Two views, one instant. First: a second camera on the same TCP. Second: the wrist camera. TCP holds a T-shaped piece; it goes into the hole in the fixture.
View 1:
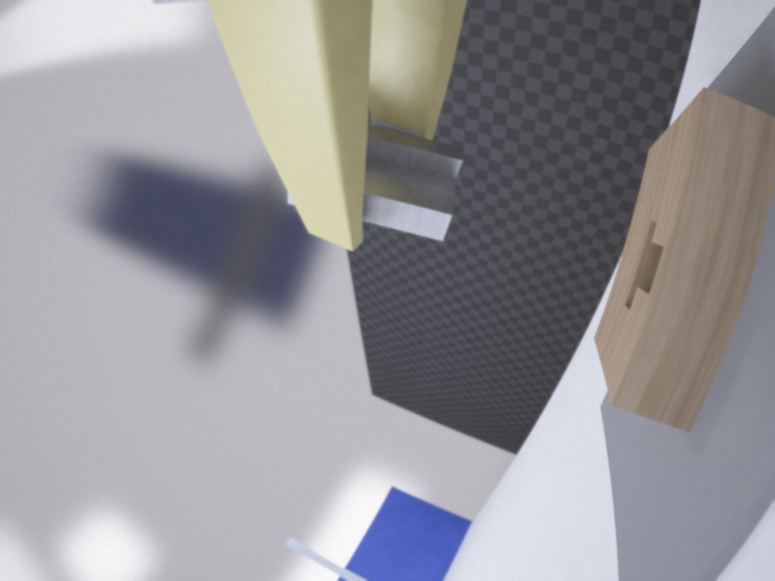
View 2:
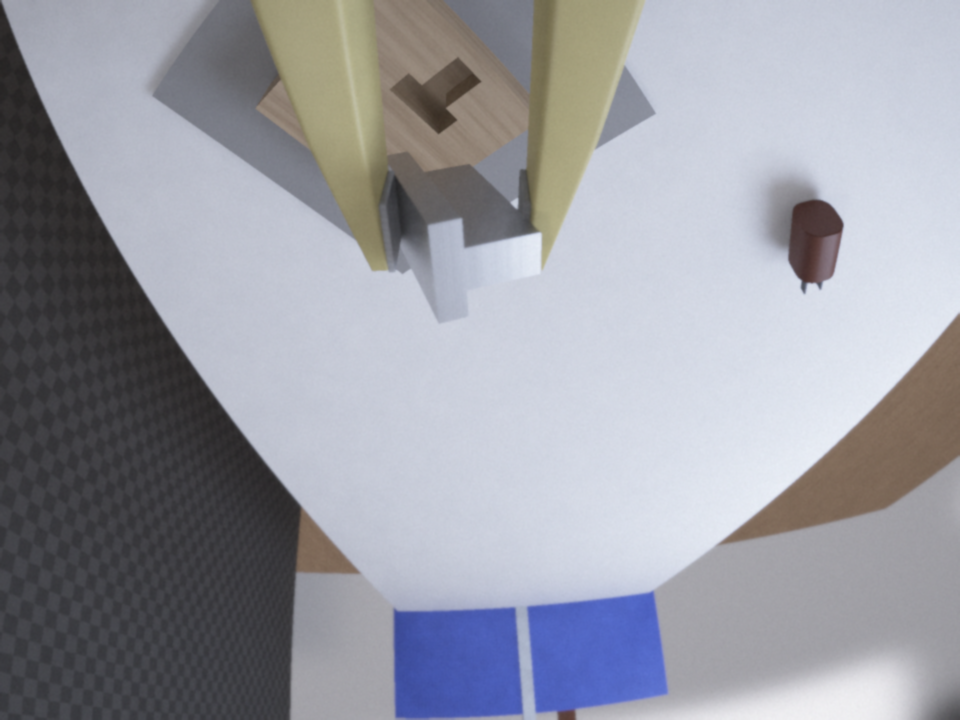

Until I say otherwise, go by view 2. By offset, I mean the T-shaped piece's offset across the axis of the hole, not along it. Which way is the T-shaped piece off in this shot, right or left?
It's off to the left.

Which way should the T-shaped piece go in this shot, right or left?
It should go right.

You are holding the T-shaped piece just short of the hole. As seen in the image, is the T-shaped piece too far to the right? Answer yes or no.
No

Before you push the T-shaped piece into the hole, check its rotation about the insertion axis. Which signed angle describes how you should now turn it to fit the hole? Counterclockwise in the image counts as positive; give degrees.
+39.2°

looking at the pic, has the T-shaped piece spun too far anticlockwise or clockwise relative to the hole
clockwise

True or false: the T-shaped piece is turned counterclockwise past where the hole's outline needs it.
False

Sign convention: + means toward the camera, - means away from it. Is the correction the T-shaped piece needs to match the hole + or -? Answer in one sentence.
The correction is +.

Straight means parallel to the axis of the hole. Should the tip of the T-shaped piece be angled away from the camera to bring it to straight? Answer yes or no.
no

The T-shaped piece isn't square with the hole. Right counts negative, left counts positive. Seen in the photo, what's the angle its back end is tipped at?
-16.1°
